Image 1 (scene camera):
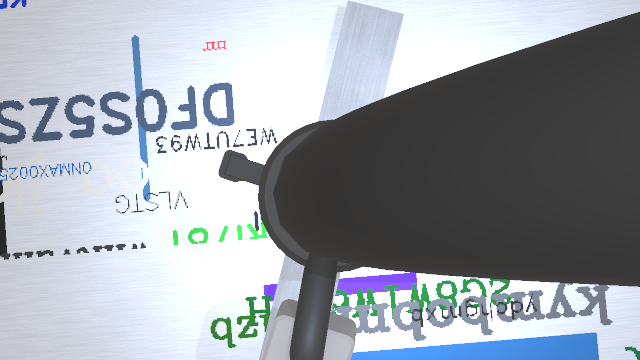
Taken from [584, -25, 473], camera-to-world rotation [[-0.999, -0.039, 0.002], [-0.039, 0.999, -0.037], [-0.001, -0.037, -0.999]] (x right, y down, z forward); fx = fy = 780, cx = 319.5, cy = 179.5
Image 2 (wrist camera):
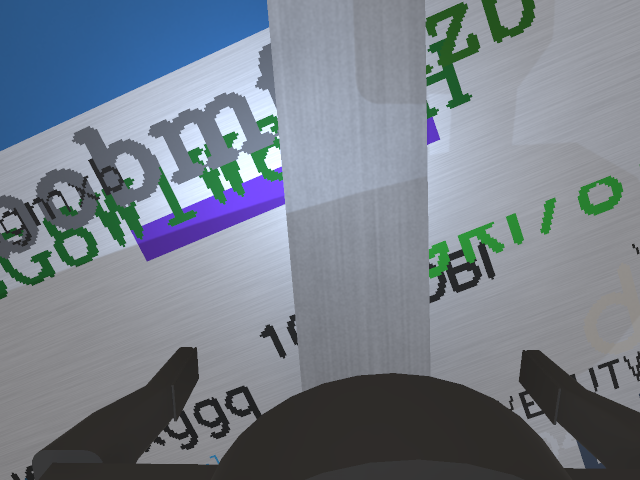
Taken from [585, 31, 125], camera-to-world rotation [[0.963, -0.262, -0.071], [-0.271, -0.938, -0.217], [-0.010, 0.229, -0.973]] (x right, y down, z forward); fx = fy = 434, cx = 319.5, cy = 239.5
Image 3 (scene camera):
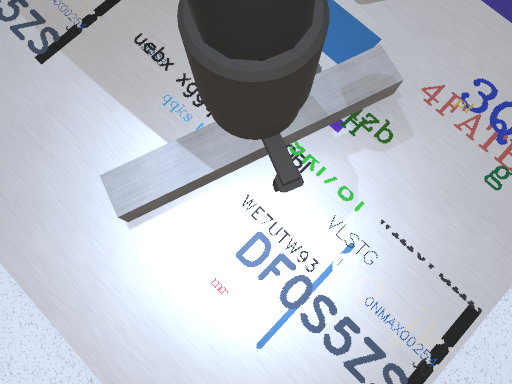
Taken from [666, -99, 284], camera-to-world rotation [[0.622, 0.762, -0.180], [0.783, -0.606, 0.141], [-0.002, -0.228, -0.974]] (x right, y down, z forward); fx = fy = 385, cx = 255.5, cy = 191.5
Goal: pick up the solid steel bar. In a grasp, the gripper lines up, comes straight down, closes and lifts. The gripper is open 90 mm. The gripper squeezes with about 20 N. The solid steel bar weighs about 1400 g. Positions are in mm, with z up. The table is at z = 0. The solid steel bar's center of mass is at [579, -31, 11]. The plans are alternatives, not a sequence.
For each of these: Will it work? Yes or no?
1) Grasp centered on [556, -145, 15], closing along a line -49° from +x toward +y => No
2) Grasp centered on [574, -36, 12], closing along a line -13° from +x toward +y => Yes
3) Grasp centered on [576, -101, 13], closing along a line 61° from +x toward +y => No
